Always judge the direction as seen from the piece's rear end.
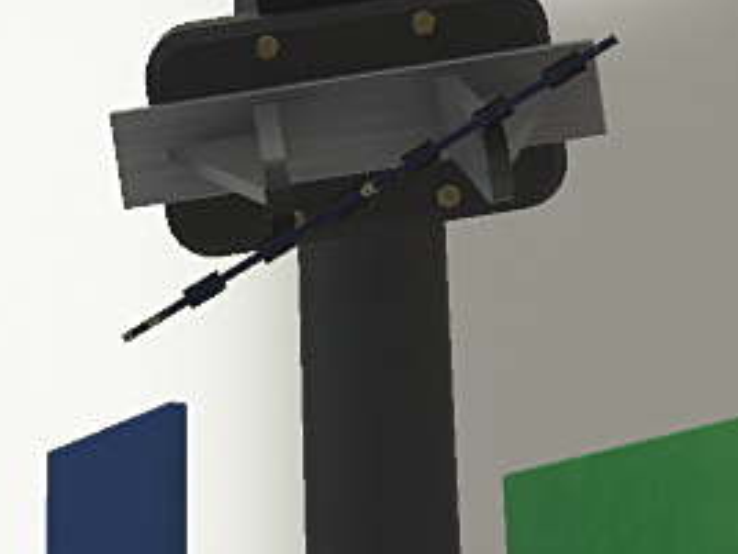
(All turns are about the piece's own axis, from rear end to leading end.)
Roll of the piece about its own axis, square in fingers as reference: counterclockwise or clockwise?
Clockwise
